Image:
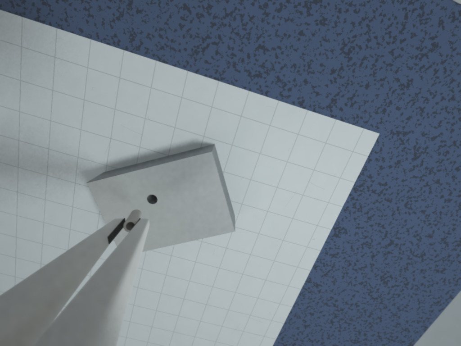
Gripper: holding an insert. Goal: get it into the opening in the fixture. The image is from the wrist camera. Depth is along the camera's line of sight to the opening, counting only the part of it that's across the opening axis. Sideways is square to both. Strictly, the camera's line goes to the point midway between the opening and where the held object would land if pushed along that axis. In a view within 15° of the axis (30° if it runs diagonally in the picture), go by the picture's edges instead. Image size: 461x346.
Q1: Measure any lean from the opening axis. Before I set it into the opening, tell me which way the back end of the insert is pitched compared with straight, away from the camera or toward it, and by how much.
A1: Toward the camera by 21°
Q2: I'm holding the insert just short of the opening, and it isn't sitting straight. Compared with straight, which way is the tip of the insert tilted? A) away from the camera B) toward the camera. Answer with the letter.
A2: A
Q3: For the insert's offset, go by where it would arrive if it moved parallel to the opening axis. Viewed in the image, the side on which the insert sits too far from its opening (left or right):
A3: Left
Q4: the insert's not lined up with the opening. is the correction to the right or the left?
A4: to the right
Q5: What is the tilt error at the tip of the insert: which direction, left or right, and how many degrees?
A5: Left, 3°
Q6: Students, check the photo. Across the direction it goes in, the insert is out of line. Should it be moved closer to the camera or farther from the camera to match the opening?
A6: Closer
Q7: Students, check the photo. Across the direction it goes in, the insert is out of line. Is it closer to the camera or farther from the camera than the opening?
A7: Farther
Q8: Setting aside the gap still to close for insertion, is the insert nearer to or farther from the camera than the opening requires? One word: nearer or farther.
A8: farther
